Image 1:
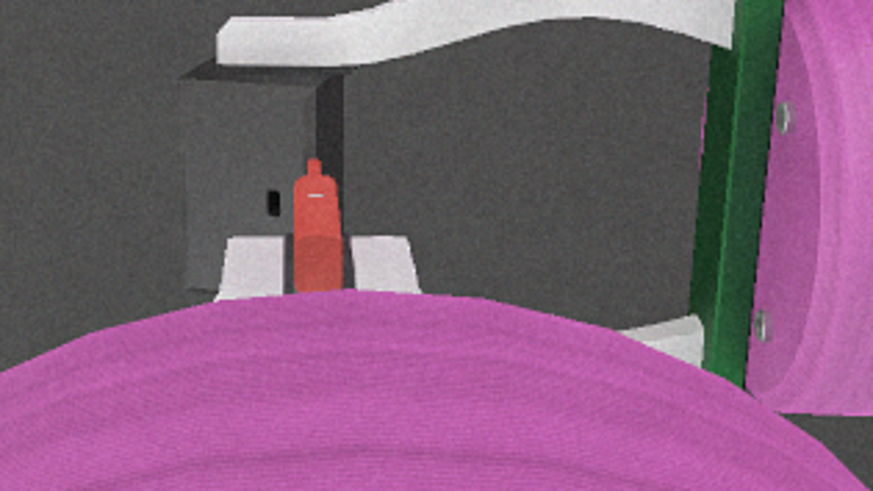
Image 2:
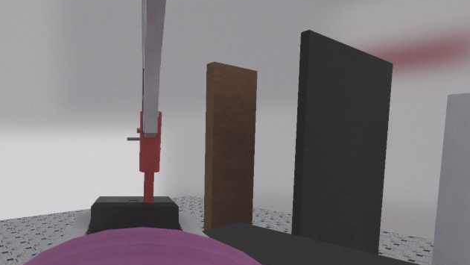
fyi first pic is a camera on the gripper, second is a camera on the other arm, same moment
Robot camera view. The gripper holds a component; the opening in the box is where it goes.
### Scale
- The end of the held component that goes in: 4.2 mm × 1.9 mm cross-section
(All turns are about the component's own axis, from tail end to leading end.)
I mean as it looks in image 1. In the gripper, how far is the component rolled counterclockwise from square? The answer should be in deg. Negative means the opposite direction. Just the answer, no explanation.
0

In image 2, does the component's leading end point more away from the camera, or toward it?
Away
